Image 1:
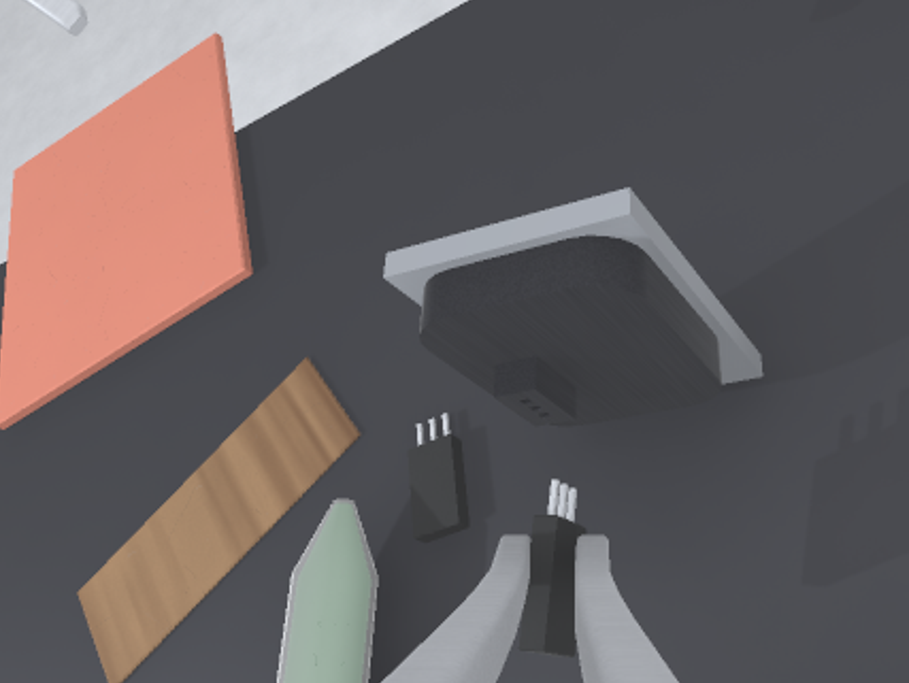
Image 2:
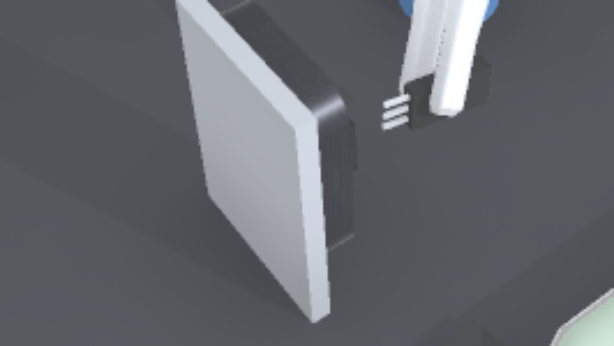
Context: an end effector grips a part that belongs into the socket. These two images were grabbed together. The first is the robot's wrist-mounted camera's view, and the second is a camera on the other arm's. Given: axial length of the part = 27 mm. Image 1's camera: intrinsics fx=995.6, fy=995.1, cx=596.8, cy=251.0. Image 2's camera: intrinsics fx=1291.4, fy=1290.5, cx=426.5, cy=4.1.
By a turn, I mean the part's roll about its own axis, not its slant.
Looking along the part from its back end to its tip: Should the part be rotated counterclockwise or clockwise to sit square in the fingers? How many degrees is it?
24.3° clockwise
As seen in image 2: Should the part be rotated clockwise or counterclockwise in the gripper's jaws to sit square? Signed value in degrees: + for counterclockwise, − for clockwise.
24.3
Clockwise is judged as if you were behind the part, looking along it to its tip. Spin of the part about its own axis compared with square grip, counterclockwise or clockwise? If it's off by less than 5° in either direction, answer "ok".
counterclockwise
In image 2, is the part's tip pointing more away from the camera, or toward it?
toward
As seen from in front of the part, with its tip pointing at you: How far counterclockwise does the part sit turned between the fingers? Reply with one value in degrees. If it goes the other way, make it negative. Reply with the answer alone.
-24.3
